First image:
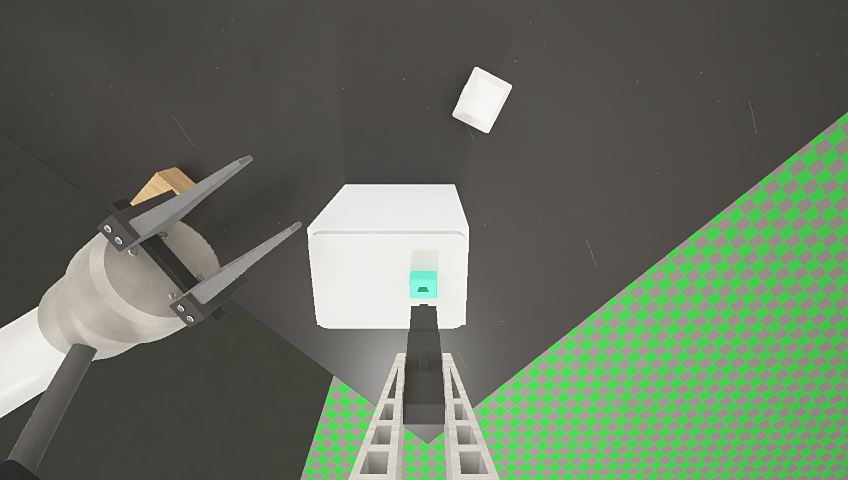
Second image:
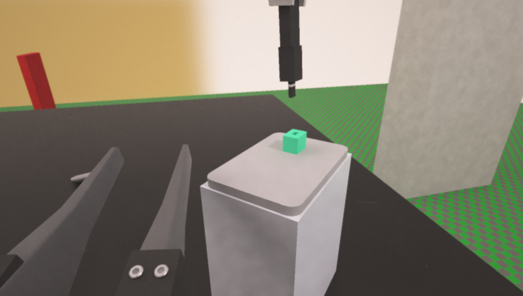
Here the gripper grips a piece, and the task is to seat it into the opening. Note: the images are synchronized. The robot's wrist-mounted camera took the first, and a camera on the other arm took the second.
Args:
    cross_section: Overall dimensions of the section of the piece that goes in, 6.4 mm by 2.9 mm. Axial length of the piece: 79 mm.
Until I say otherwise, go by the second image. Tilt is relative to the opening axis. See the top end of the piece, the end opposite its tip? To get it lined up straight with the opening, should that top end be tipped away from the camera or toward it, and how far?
Toward the camera, 2.0 degrees.
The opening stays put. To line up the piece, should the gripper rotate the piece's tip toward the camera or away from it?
Rotate the tip 2.0° away from the camera.
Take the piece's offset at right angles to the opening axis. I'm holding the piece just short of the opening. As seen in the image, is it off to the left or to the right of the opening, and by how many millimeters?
To the left, 3.4 mm
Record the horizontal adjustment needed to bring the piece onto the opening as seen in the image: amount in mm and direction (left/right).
3.4 mm right
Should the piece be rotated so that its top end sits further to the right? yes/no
yes
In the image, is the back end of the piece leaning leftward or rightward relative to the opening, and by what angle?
Leftward, 3.9°
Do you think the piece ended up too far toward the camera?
No
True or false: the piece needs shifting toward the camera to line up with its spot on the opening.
True
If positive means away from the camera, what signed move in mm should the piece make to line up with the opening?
-2.0 mm
